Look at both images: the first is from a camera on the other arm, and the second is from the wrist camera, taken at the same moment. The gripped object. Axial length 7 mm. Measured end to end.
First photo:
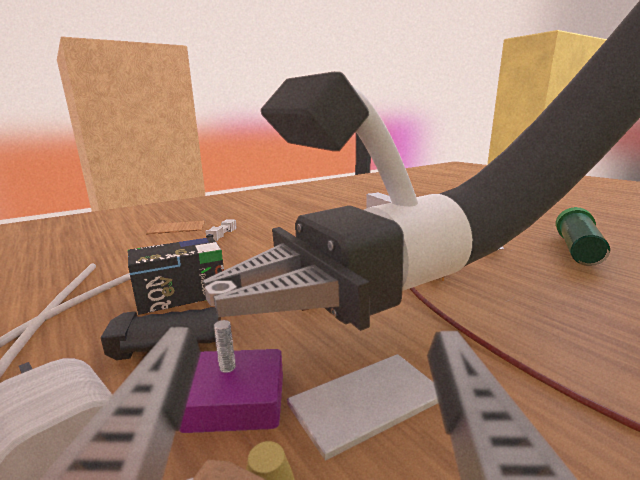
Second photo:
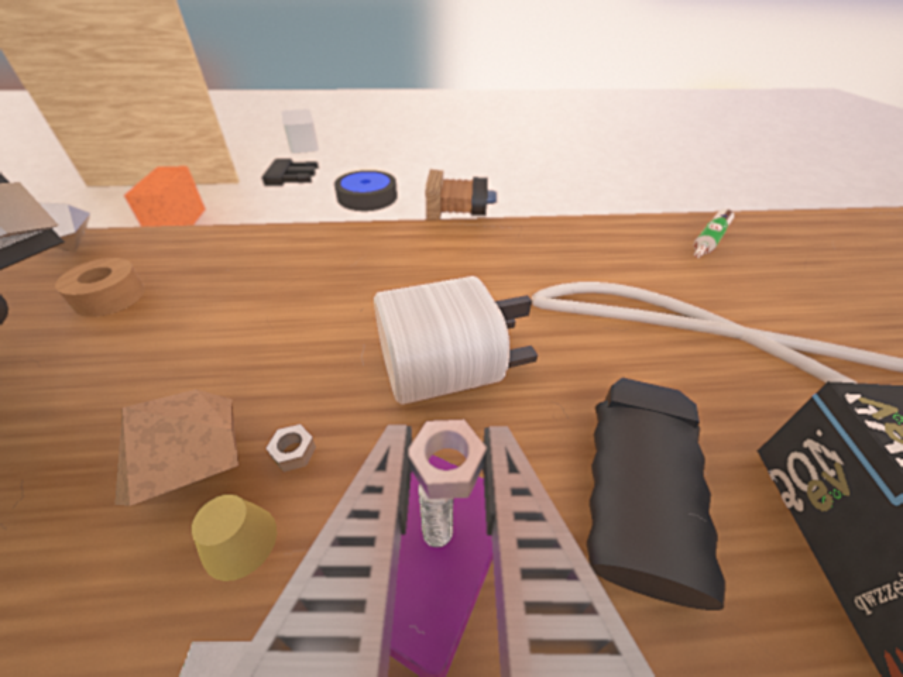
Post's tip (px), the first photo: [222, 324]

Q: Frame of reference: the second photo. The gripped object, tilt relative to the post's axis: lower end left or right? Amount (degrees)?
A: Right, 2 degrees
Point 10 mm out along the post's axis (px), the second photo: [435, 463]
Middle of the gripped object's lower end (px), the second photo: [447, 467]

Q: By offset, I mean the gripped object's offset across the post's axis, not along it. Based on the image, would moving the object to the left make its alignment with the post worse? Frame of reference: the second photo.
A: No
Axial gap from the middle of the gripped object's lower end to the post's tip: 11.7 mm
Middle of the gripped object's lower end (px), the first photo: [221, 299]
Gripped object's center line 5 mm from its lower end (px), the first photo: [220, 290]
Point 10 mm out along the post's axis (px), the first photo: [220, 305]
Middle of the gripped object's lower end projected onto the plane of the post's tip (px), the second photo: [447, 494]

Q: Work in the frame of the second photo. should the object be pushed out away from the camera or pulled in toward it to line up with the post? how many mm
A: pushed out away from the camera, 1.7 mm
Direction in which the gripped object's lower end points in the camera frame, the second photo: [0.02, 0.71, 0.70]
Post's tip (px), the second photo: [436, 486]
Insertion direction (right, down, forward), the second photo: [-0.01, 0.73, 0.69]
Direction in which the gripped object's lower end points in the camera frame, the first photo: [-0.01, 0.93, 0.36]
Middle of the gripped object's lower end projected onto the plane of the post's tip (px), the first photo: [224, 320]

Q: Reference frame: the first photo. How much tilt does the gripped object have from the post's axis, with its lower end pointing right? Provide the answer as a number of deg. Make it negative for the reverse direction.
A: -1
